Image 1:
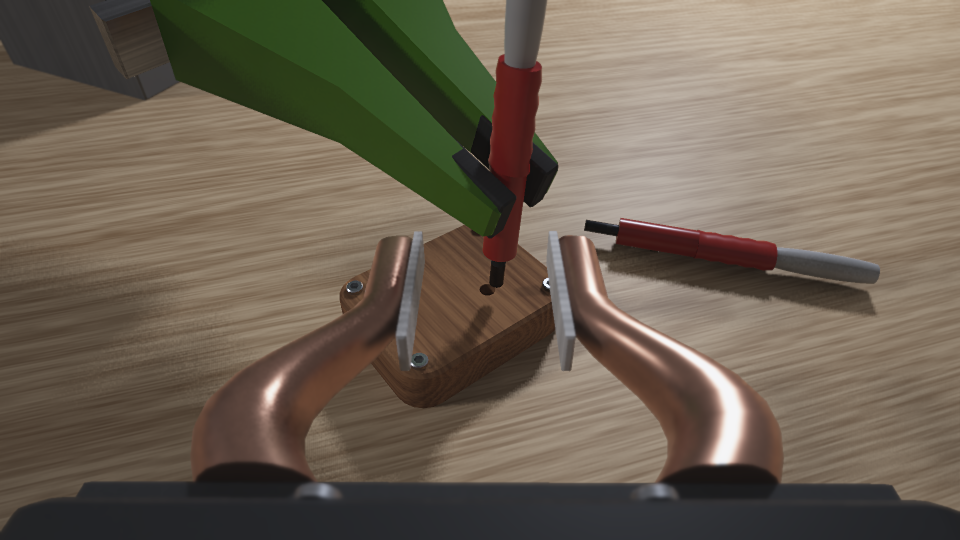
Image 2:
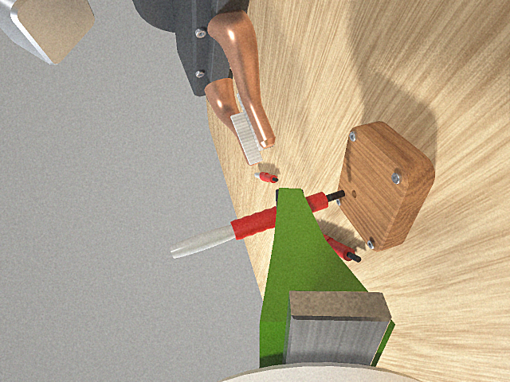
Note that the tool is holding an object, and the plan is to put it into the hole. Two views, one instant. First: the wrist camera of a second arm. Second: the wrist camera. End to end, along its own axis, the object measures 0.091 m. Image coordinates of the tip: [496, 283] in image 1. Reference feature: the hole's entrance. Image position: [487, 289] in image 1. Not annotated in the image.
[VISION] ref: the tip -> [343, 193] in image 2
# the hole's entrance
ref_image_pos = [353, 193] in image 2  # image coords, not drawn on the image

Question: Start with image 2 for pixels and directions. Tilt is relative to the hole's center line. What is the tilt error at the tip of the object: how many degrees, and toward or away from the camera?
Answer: 2.2° toward the camera
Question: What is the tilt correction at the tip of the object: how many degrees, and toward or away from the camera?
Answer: 2.2° away from the camera
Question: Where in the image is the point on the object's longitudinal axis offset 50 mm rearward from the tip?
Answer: [253, 223]
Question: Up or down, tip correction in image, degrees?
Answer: Down 3.4°
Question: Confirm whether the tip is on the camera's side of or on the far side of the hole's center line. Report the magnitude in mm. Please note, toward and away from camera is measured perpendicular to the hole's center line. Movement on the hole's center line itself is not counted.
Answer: far side, 2.3 mm
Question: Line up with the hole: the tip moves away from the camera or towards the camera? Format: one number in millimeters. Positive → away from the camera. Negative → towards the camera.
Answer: -2.3
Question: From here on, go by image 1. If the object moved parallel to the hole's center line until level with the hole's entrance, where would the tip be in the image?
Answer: [495, 294]
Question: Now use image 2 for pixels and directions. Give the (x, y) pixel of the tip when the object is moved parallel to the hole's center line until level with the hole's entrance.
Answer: [350, 191]
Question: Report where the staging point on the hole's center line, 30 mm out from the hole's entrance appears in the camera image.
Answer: [300, 208]
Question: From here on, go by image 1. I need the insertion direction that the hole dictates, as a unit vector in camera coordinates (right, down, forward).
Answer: [-0.02, 0.72, 0.69]
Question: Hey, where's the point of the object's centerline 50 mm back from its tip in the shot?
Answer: [514, 111]
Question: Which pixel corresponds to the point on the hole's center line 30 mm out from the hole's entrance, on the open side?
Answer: [491, 203]
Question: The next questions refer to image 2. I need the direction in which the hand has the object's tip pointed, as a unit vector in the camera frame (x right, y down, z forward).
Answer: [0.94, -0.31, 0.16]
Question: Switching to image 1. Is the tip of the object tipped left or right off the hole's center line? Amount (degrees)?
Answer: left, 2.1 degrees
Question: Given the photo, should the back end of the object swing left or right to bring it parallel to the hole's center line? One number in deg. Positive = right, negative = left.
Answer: -2.1
